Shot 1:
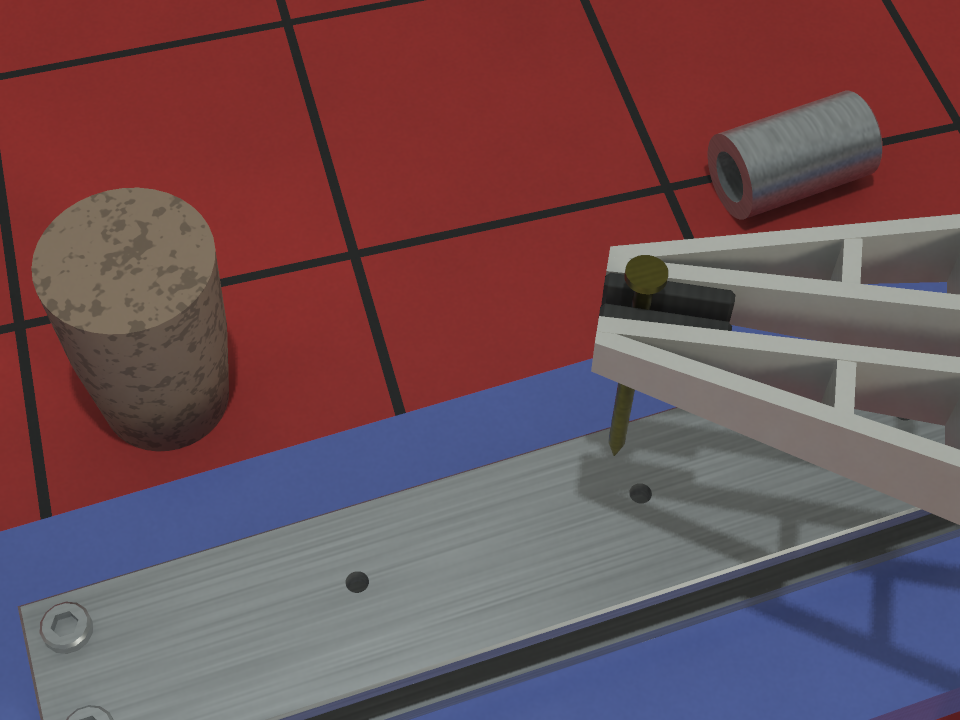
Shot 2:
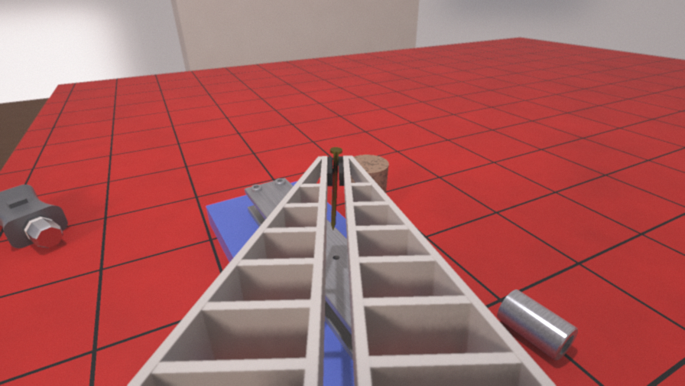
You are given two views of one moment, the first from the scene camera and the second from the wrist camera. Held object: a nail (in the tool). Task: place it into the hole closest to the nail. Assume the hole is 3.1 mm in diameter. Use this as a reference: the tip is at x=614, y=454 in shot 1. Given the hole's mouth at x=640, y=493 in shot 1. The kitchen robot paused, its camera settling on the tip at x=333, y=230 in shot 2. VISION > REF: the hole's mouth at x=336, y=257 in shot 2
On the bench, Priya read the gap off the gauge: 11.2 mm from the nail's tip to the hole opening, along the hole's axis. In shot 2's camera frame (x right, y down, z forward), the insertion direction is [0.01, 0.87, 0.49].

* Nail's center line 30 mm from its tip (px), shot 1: x=639, y=311
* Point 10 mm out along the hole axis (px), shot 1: x=648, y=457
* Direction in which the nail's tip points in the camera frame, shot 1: [-0.02, 0.59, 0.81]
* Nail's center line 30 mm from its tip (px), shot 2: x=335, y=166
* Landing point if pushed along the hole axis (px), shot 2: x=333, y=251
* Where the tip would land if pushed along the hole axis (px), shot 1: x=606, y=495
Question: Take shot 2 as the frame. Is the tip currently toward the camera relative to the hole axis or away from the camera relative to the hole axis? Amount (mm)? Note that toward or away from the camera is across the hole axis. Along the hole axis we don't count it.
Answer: Away, 4 mm
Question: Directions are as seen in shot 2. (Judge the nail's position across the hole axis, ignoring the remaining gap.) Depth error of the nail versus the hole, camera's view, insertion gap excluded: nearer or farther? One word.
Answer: farther
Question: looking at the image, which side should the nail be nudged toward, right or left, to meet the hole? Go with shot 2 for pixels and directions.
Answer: right
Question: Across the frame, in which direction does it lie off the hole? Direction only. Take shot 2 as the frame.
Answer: left
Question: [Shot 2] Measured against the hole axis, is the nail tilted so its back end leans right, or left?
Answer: Right
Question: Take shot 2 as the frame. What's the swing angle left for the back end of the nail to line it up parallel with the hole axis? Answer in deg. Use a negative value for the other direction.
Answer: 3.4
